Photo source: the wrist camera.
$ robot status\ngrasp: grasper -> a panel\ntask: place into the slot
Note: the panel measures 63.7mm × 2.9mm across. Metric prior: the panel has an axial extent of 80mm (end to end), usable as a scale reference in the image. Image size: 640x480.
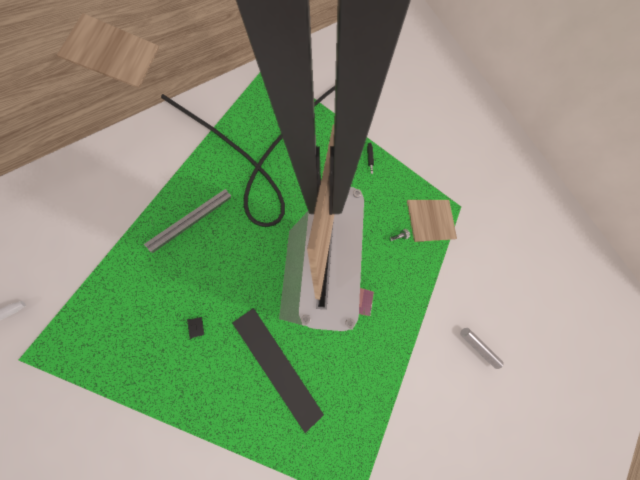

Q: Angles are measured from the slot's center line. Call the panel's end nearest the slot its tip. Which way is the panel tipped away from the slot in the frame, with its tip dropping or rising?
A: dropping
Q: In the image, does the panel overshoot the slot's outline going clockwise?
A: Yes.
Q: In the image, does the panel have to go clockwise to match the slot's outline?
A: No.
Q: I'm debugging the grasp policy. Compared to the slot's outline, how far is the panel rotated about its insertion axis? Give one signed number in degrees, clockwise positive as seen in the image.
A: 5°
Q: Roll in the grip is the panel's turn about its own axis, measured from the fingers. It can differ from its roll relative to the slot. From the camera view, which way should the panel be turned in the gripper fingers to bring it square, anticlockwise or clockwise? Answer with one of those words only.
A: anticlockwise
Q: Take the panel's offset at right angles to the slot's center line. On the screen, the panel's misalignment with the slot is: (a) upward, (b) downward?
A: (a) upward
